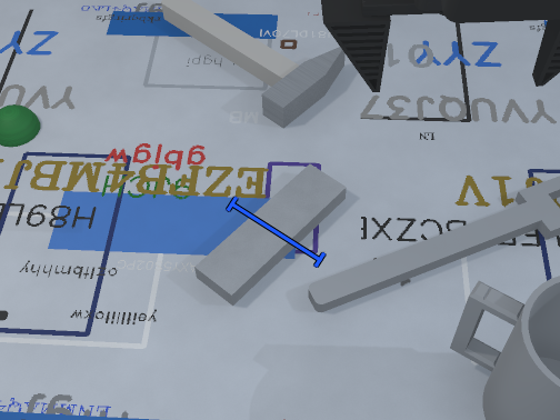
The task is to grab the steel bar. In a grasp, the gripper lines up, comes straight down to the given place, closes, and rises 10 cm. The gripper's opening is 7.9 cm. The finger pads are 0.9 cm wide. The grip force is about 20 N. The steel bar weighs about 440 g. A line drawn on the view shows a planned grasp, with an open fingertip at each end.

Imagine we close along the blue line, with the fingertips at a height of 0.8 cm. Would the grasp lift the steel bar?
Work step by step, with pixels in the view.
Open fingertips: (232, 204) and (319, 259)
Way in: clear.
The fingers overlap it by 0.5 cm from their tips.
Width at the pads: 3.4 cm
Once gripped, the pads press on it head-on.
Weight: about 440 g
Center of mass: (273, 231), 0.0 cm horizontally from the middle of where it's gripped
The pads can hold that.
Answer: Yes.
